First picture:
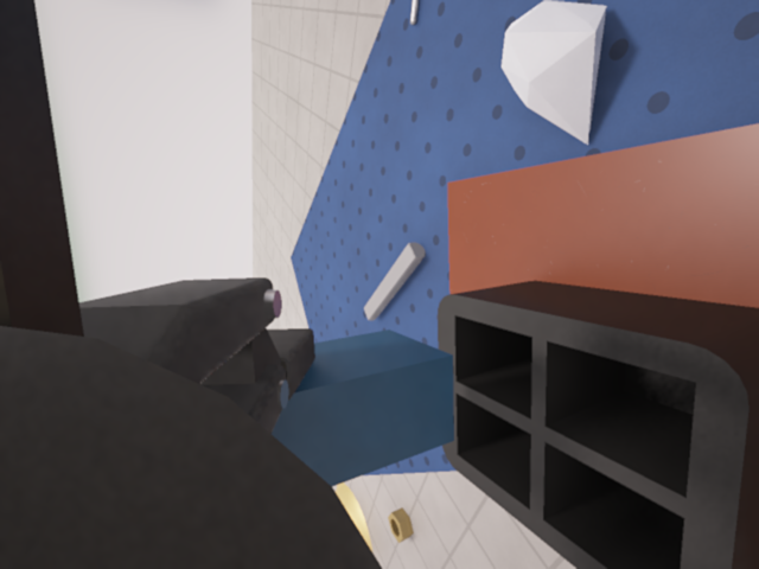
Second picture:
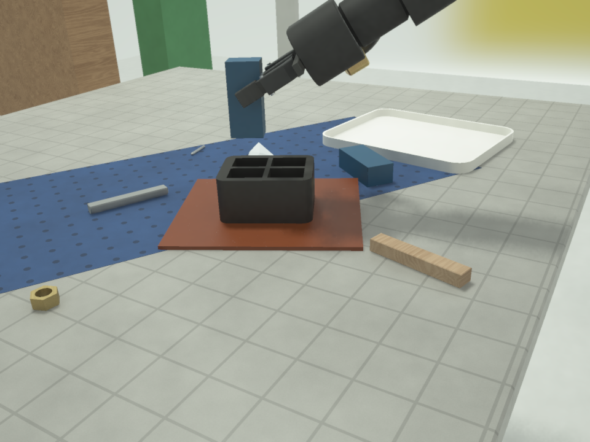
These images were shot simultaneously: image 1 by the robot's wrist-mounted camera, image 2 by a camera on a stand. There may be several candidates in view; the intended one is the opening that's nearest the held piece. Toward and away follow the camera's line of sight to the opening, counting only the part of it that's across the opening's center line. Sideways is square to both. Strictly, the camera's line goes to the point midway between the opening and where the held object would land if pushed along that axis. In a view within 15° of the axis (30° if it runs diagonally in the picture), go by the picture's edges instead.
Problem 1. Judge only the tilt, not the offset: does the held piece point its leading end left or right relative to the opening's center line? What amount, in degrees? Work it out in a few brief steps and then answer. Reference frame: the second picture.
Leading end at x=248, y=134
50 mm back along its center line: x=245, y=84
If it were straight, that would be at x=245, y=84
The difference has a component of 0.2 px right
At about 1.05 px/mm, that's 0.2 / 1.05 = 0.2 mm
Its back end leans asin(0.2 / 50) = 0° that way
Final answer: 0 deg

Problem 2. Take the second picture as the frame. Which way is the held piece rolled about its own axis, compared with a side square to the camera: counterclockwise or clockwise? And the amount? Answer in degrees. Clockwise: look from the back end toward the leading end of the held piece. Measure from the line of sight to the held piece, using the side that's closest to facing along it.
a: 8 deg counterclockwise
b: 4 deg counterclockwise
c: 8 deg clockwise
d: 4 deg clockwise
c

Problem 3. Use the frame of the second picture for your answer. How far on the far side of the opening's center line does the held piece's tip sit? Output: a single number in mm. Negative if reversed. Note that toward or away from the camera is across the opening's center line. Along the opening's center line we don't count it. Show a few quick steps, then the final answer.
The second picture: leading end at x=248, y=134, opening at x=250, y=162
The first picture: leading end at x=418, y=378, opening at x=489, y=362
Let g be the gap along the axis, d the offset away from the second picture's camera, and s the offset to the right in the second picture
s ≈ 0.1 mm
In the second picture it looks 27.0 mm out along the axis: 0.94 g + 0.34 d = 27.0
In the first picture it looks -1.0 mm across the axis (down is positive): -0.95 d + 0.32 s = -1.0
Solving: g = 28.3 mm, d = 1.1 mm
Final answer: 1.1

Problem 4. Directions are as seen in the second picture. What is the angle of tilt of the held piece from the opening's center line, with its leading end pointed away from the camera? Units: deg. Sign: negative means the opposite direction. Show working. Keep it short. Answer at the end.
If it were straight, the held piece would be seen about 73° from end-on
It's seen about 74° from end-on
Its back end leans 74 - 73 = 1° away from the camera, so its leading end points towards the camera
Final answer: -1

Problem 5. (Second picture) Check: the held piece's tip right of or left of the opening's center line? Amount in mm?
0.1 mm right
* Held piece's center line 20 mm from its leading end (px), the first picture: x=358, y=394
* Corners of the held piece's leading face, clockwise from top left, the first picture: x=389, y=329, x=453, y=354, x=454, y=440, x=392, y=397
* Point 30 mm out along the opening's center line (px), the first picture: x=414, y=384
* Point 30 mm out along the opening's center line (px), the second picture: x=248, y=133
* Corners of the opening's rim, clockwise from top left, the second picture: x=235, y=157, x=268, y=157, x=265, y=166, x=231, y=166
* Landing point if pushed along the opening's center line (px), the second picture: x=250, y=161
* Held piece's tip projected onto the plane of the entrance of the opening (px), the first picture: x=488, y=358
